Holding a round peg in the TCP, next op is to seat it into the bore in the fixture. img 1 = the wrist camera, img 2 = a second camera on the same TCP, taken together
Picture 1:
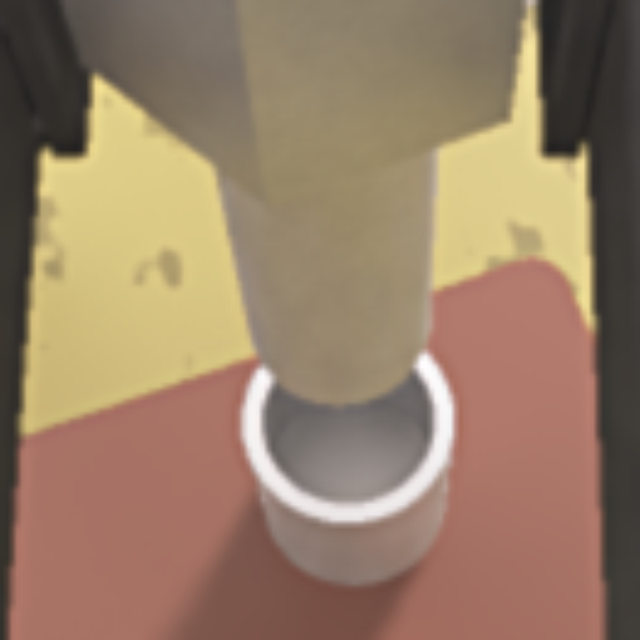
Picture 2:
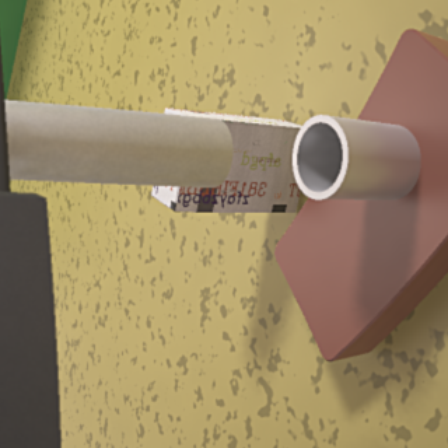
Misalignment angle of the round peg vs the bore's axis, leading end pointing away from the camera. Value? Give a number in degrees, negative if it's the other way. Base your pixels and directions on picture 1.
0
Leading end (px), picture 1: (339, 318)
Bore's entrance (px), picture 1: (348, 420)
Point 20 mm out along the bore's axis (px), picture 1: (343, 360)
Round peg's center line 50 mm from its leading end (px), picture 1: (318, 51)
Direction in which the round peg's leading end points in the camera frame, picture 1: [0.00, 0.49, 0.87]
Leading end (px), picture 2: (213, 153)
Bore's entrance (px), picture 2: (318, 157)
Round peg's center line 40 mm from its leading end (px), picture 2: (44, 142)
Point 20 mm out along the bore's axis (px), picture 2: (261, 153)
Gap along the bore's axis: 34.6 mm
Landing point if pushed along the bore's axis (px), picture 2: (319, 160)
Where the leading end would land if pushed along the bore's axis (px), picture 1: (348, 428)
